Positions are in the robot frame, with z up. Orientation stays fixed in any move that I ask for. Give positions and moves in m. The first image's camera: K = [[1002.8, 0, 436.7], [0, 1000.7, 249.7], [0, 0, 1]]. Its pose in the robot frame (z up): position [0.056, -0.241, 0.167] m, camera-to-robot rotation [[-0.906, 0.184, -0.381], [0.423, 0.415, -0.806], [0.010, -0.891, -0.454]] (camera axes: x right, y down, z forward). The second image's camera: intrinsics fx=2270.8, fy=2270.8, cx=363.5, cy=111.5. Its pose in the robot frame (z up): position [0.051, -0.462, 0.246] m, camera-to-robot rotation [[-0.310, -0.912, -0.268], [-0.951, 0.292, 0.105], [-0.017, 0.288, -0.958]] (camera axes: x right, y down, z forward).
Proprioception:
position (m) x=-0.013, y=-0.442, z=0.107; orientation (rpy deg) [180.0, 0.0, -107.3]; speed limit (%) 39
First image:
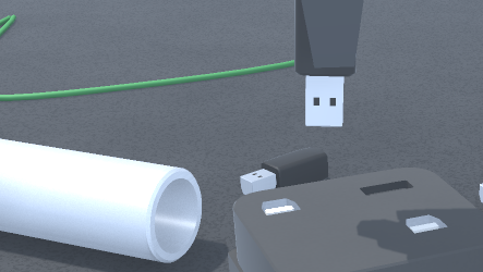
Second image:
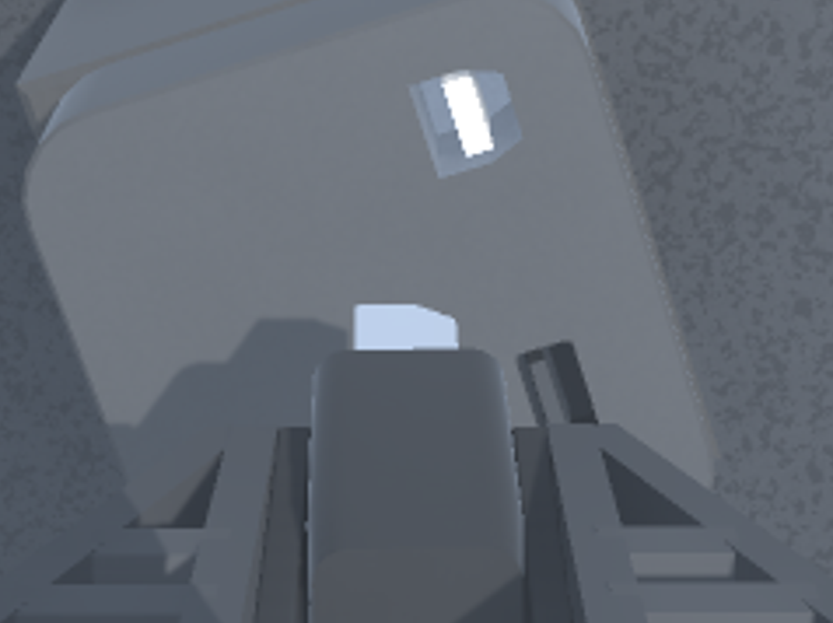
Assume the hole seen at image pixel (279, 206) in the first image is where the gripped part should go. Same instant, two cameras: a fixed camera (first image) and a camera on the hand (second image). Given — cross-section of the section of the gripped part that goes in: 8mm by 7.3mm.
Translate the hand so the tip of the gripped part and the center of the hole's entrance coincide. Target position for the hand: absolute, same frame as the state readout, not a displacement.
x=-0.004, y=-0.450, z=0.085
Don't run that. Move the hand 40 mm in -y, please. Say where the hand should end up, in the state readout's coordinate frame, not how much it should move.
x=-0.013, y=-0.482, z=0.107
